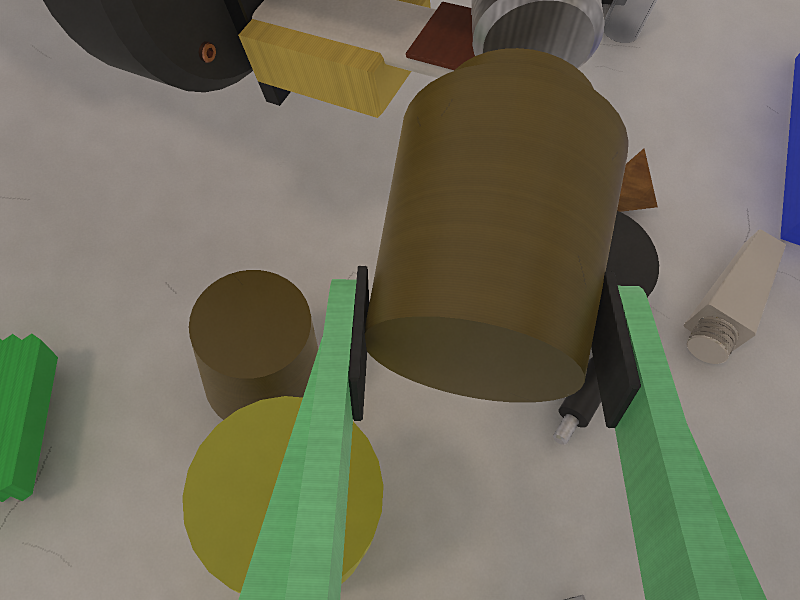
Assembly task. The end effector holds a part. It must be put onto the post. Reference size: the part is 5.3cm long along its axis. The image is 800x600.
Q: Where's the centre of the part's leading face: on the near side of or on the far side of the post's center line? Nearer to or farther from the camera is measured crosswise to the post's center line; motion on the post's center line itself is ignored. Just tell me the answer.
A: Far side
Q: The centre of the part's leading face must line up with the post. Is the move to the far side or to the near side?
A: Near side
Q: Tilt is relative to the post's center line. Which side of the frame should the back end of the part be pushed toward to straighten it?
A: Right
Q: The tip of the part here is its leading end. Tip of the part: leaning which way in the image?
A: Right
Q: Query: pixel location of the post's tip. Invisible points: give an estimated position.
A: (537, 46)
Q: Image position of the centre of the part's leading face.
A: (518, 107)
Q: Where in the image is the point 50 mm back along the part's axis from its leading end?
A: (473, 345)
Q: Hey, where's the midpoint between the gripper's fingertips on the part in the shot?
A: (481, 292)
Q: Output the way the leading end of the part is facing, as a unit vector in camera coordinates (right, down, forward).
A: [0.22, -0.89, 0.40]
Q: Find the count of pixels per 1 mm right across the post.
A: 5.3
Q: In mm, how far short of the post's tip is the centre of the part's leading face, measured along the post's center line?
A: 12 mm
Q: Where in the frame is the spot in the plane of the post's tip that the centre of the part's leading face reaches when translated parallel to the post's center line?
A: (515, 60)
